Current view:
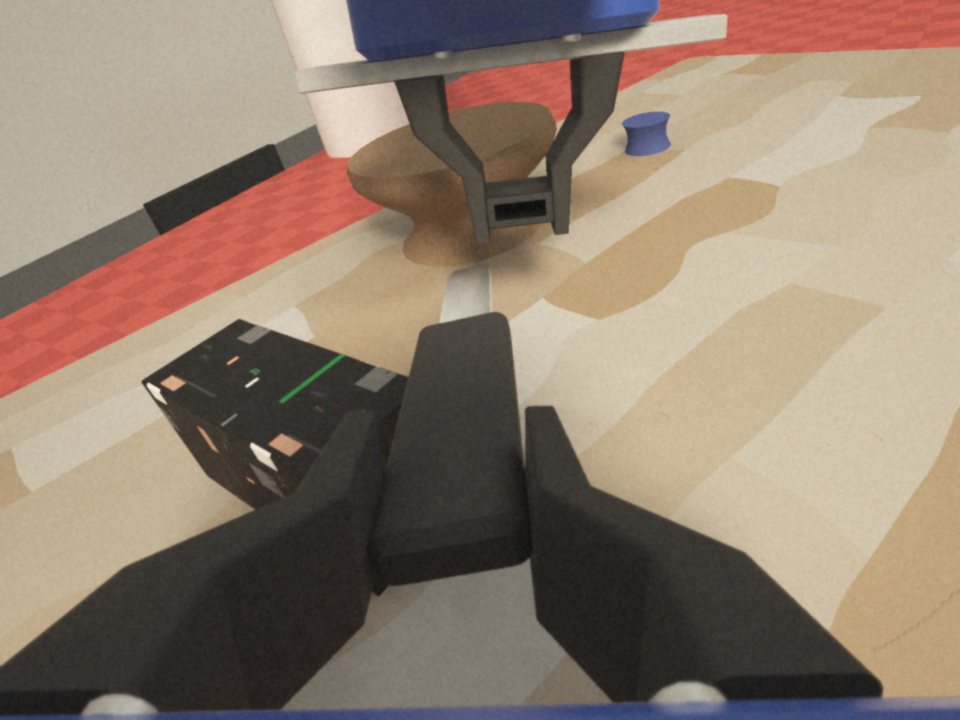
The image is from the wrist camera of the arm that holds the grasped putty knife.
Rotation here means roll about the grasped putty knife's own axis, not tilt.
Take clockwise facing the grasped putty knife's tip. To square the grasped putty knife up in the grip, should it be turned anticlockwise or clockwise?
anticlockwise
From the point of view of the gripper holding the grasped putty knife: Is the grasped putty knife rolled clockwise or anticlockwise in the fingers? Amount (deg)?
anticlockwise, 11°
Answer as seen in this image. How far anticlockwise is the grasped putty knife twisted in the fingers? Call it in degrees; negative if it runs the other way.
11
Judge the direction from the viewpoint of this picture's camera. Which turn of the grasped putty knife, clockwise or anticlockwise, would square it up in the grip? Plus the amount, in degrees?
clockwise, 11°
